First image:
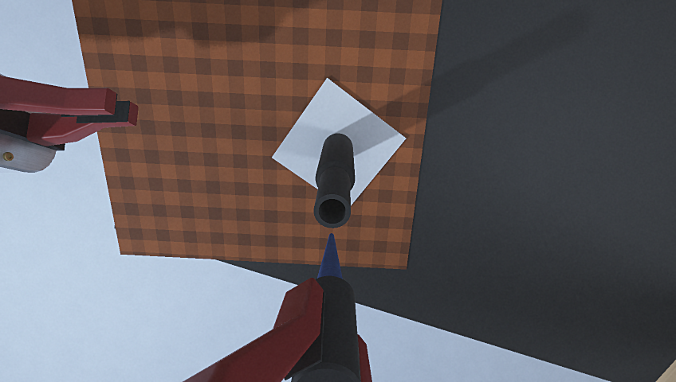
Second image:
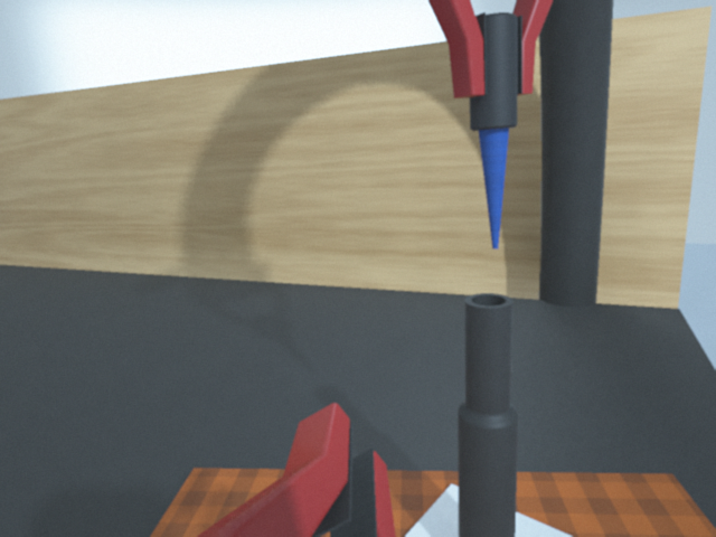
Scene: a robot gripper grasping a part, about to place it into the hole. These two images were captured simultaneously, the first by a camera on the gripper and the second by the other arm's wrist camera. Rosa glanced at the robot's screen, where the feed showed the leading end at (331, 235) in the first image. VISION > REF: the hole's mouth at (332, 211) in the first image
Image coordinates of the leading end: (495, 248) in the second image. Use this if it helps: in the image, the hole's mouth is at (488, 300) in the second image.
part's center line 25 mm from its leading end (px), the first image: (330, 262)
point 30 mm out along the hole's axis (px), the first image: (329, 237)
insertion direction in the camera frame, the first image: [0.02, -0.36, 0.93]
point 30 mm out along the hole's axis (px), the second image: (489, 232)
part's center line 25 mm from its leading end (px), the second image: (494, 188)
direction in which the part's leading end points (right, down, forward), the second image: [0.08, 0.97, 0.23]
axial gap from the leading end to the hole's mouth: 22.7 mm
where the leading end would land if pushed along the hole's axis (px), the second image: (494, 299)
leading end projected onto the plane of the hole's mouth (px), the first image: (333, 216)
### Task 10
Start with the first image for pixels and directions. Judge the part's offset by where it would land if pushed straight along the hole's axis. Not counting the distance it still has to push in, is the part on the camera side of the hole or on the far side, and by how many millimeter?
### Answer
On the far side, 2.6 mm.
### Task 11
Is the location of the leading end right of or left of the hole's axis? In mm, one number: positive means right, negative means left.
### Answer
0.7
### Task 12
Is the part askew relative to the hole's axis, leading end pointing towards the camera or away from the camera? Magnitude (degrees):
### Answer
1.3 deg away
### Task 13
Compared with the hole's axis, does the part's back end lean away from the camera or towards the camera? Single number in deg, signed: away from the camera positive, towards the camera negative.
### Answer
-1.3
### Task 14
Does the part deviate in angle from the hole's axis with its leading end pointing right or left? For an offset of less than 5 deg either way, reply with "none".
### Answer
none
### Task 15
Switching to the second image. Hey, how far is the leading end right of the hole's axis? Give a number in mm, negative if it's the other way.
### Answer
2.5
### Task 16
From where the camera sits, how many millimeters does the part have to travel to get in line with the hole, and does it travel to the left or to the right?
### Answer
2.5 mm, to the left
